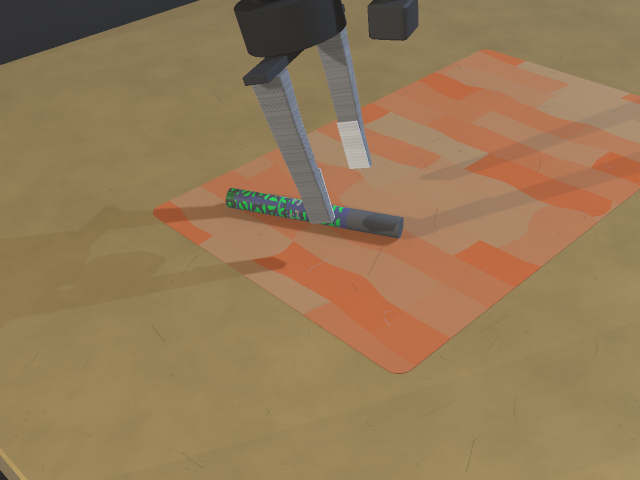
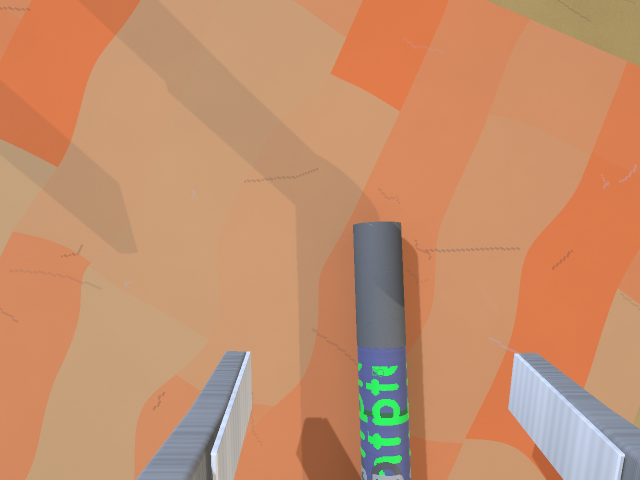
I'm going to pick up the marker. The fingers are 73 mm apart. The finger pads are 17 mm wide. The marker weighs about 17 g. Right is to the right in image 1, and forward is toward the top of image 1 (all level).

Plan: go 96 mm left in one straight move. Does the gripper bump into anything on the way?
No
